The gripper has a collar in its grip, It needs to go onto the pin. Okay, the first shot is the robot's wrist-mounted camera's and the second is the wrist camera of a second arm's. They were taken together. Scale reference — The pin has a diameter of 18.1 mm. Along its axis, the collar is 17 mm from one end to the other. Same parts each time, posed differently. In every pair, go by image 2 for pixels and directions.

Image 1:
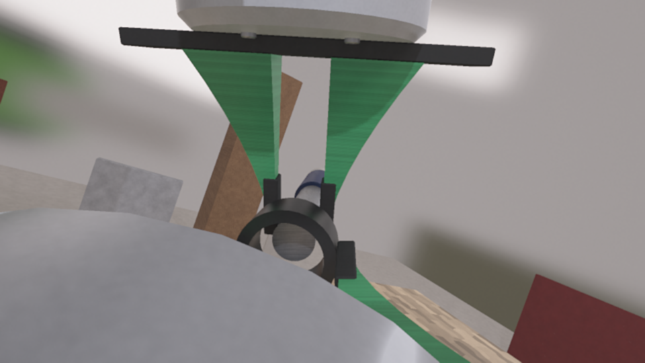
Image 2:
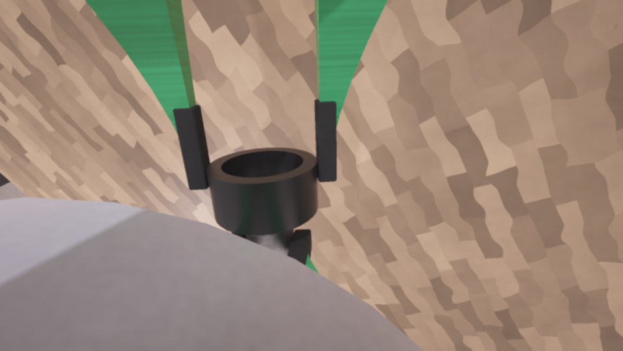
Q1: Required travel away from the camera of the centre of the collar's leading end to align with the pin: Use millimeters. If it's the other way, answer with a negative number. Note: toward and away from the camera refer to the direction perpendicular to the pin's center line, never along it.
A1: 0.0

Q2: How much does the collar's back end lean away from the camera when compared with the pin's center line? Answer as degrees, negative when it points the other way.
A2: 0
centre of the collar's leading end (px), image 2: (267, 207)
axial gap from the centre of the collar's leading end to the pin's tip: 0.3 mm

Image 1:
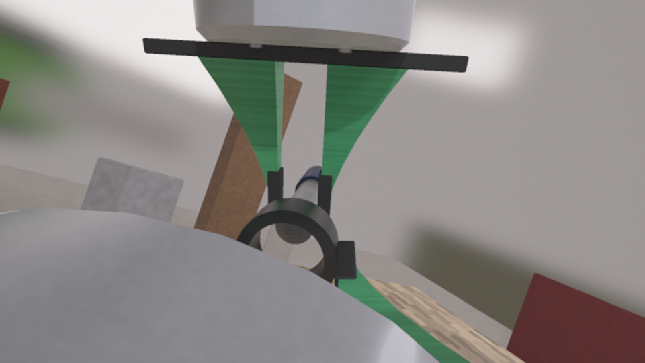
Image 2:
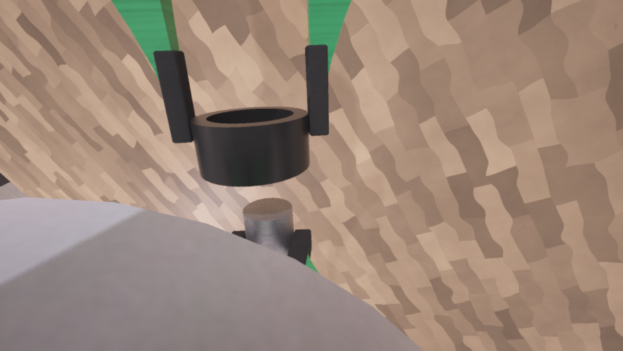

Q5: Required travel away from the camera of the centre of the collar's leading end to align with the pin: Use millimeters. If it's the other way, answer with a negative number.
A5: -0.9

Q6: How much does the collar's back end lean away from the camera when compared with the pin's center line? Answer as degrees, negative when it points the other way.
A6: 0
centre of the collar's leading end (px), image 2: (256, 165)
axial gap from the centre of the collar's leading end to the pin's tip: 16.5 mm

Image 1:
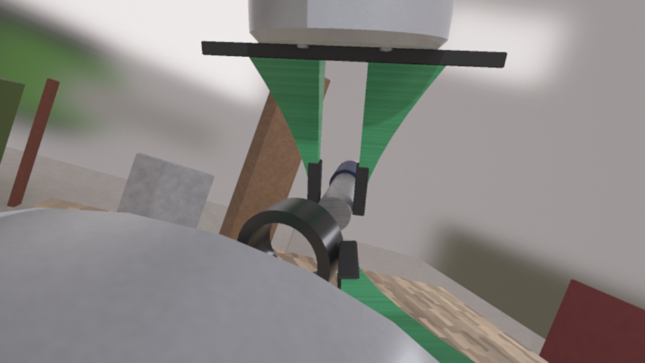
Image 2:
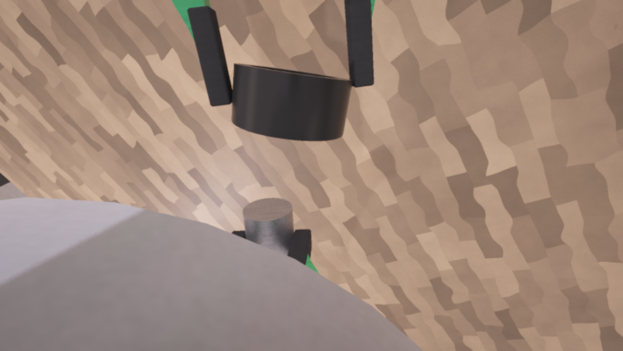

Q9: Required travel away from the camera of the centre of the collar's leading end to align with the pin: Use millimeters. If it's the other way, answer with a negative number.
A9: -1.2
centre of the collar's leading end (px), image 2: (288, 126)
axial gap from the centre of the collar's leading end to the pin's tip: 29.4 mm
